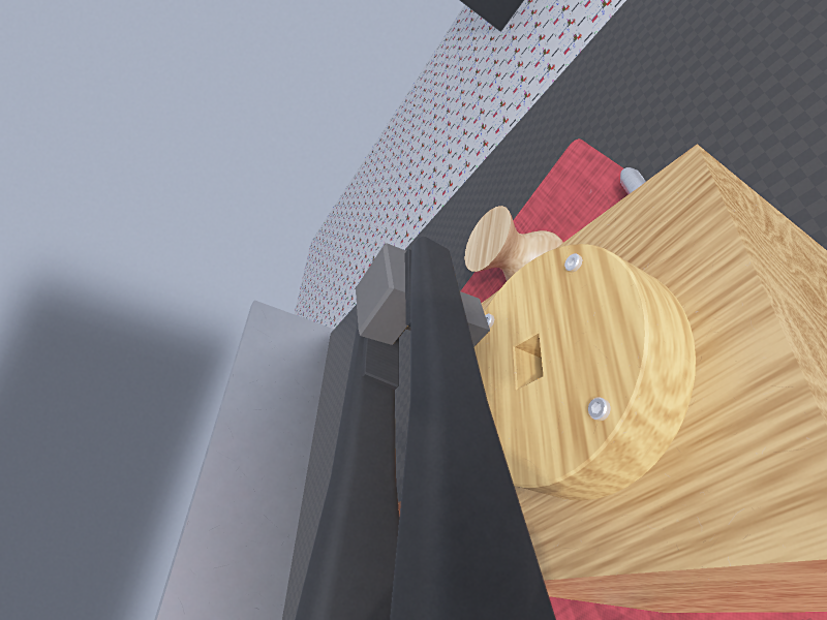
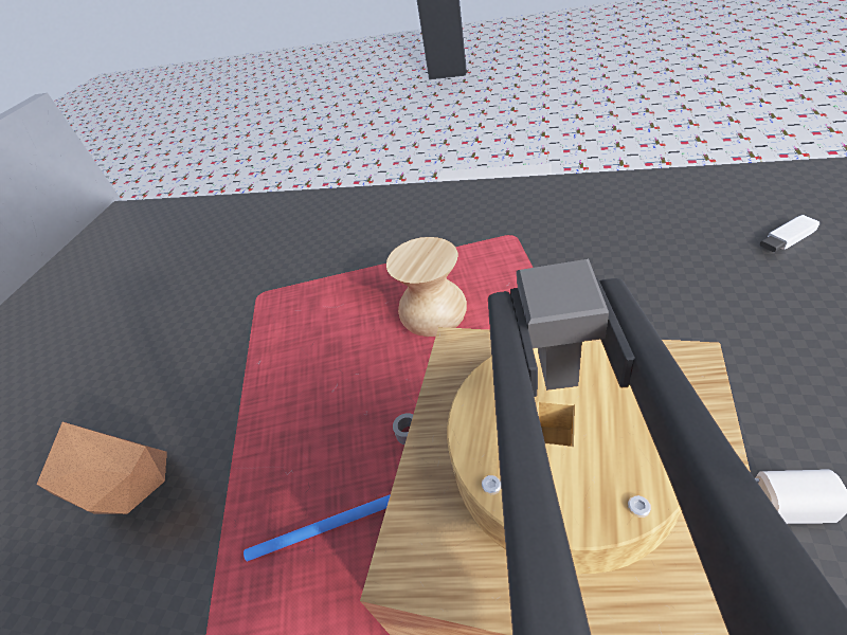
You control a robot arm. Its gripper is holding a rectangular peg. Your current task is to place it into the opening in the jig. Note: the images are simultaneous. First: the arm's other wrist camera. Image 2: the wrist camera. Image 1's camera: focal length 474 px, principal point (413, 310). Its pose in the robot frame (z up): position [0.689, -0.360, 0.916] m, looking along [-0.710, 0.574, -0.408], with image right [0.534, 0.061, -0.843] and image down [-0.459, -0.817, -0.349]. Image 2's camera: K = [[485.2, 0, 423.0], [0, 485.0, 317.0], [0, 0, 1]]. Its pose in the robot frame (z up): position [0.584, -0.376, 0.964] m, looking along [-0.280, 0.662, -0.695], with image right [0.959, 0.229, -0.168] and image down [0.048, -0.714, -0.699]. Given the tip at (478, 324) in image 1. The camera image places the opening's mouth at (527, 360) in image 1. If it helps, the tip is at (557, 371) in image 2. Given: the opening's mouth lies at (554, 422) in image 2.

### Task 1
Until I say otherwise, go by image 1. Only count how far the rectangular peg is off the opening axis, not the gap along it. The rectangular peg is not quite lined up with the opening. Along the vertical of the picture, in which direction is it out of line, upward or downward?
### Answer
Upward

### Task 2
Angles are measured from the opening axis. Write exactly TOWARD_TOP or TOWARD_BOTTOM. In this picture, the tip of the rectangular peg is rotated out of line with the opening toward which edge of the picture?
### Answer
TOWARD_TOP

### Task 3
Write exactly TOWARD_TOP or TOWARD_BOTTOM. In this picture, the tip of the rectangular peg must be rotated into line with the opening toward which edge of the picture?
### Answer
TOWARD_BOTTOM

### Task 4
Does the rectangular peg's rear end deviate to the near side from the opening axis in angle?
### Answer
Yes

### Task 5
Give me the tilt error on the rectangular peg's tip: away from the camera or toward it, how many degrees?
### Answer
Away from the camera, 3°

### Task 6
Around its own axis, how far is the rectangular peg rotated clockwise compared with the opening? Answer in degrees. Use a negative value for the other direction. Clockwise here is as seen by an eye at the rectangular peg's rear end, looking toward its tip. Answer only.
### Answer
-14

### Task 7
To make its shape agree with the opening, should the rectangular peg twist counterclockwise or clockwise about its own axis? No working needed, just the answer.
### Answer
Clockwise

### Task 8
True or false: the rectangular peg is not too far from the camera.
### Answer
False

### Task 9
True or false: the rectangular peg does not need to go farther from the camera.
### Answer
True
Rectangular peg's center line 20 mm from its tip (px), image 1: (429, 307)
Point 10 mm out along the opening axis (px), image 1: (505, 351)
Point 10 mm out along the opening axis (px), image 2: (555, 406)
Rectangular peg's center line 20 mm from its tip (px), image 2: (558, 335)
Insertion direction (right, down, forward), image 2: [0.17, 0.70, 0.70]
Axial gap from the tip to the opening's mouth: 0.0221 m
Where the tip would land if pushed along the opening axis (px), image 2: (556, 408)
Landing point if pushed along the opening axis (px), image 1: (526, 345)

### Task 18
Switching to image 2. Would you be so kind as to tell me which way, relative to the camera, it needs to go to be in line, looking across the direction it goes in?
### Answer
Toward the camera

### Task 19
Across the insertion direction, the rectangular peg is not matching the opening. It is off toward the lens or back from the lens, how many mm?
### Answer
Back from the lens, 6.3 mm.
